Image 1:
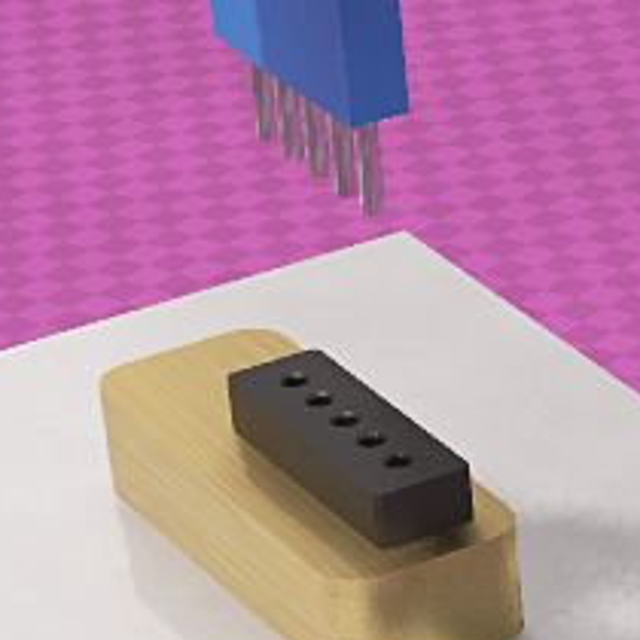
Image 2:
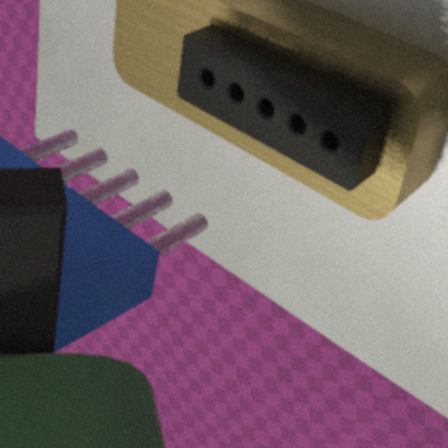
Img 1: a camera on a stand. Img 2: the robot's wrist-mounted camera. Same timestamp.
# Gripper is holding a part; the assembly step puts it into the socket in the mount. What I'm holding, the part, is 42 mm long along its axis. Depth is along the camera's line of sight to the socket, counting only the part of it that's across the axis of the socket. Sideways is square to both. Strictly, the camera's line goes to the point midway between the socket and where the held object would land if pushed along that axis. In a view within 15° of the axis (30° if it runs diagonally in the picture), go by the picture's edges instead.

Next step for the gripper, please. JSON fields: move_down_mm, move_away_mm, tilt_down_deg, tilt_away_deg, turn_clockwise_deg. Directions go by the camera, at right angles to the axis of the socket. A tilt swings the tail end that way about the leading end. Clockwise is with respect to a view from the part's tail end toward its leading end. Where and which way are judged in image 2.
{"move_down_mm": -0.1, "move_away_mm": 0.1, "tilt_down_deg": 0, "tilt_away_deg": 0, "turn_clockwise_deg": 0}
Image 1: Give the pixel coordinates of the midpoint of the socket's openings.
(345,419)
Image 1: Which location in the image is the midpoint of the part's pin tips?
(320,174)
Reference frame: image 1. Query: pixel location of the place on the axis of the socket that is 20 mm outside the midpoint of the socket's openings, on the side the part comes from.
(332,292)
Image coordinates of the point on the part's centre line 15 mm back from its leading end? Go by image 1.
(309,71)
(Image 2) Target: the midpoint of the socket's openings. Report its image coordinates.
(265,108)
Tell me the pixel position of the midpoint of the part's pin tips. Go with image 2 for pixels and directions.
(132,176)
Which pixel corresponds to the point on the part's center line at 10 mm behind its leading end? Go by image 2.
(89,197)
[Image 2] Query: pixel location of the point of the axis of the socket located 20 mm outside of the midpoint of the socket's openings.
(200,142)
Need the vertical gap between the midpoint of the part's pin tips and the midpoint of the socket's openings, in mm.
37.9
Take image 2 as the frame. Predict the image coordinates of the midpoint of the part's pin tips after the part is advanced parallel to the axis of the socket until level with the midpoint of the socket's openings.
(265,108)
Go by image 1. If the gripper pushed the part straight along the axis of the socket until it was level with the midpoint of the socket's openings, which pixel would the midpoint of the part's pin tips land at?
(345,419)
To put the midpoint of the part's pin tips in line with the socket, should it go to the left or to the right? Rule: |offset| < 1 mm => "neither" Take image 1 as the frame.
neither
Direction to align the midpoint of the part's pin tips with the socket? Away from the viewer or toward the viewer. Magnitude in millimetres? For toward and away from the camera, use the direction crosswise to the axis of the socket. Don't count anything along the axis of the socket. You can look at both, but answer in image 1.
0.1 mm away
